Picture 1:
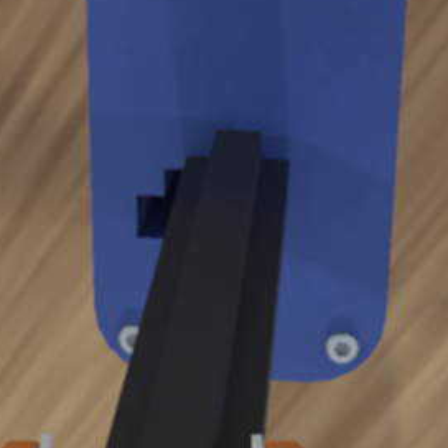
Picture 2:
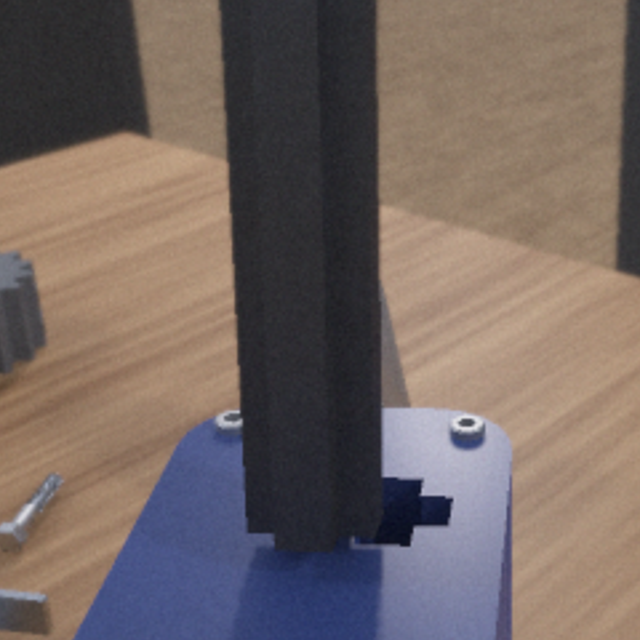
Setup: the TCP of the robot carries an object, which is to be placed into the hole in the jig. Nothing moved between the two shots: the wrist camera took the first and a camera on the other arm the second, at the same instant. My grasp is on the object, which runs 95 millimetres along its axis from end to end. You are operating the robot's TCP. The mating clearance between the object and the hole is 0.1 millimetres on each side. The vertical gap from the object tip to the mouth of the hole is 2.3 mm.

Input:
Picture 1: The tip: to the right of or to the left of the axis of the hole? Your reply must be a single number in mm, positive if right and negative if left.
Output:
+4.9
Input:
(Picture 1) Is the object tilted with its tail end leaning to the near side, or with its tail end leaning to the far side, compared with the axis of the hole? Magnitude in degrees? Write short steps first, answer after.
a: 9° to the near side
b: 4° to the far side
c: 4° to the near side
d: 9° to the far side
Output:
If it were straight, the object would be seen about 16° from end-on
It's seen about 25° from end-on
Its tail end leans 25 - 16 = 9° to the far side, so its tip points to the near side
=> d
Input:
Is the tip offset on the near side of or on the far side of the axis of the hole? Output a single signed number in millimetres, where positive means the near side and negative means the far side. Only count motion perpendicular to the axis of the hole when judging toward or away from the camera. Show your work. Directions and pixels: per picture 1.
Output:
Picture 1: tip at (237, 178), hole at (186, 218)
Picture 2: tip at (316, 523), hole at (390, 510)
Let g be the gap along the axis, d the offset away from picture 1's camera, and s the offset to the right in picture 1
s ≈ 4.9 mm
In picture 1 it looks -6.7 mm out along the axis: 0.31 g + 0.95 d - 0.05 s = -6.7
In picture 2 it looks -0.8 mm out along the axis: 0.84 g + 0.5 d + 0.22 s = -0.8
Solving: g = 2.2 mm, d = -7.5 mm
=> +7.5
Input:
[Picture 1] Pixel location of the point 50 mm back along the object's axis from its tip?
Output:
(195, 407)
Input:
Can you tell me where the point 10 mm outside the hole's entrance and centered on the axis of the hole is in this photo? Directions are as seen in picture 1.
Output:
(178, 242)
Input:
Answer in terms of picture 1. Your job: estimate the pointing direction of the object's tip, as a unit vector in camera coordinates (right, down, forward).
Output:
[0.13, -0.50, 0.86]
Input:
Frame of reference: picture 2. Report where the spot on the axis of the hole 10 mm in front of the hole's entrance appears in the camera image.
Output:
(385, 428)
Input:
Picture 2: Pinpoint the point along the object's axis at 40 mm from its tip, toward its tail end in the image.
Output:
(303, 122)
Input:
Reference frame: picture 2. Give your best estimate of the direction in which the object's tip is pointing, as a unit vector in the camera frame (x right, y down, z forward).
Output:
[-0.04, 0.94, 0.34]
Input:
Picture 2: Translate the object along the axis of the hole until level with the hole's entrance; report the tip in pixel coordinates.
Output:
(318, 542)
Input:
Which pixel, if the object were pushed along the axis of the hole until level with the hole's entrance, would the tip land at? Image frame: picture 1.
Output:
(238, 173)
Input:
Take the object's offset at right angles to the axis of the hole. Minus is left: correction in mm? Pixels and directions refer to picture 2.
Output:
7.6 mm
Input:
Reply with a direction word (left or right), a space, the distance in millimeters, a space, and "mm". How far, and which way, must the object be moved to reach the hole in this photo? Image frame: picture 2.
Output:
right 7.6 mm
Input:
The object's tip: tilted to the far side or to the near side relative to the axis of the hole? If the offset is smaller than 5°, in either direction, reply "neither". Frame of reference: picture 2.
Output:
near side
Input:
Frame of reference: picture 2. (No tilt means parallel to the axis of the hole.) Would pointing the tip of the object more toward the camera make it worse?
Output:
Yes
